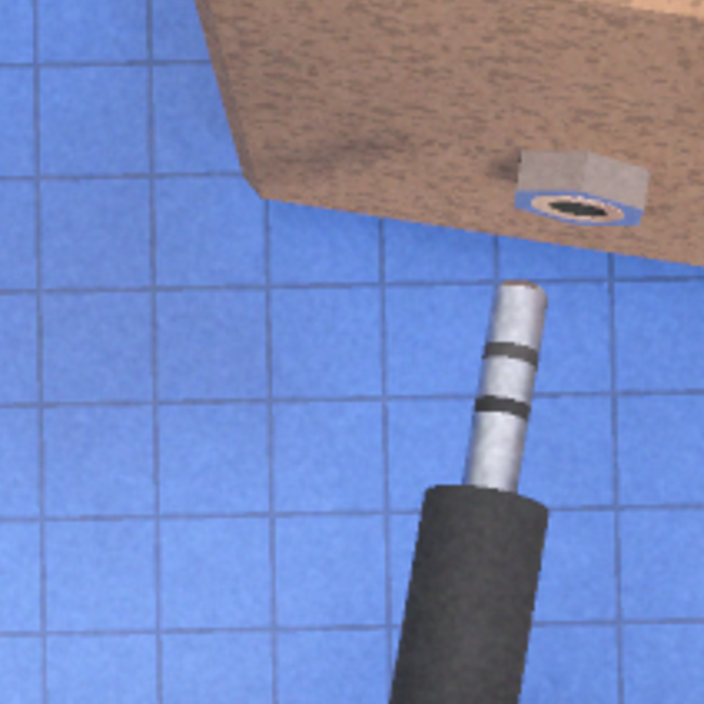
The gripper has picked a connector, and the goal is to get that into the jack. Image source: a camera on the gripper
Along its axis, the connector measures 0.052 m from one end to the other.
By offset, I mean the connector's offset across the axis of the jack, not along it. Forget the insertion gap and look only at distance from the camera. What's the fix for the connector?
Move it away from the camera.
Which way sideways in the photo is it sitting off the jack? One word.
left
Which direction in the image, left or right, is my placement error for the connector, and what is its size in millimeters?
Left, 3 mm
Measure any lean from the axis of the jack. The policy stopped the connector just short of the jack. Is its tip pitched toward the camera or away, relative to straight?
Its tip is pitched away from the camera.
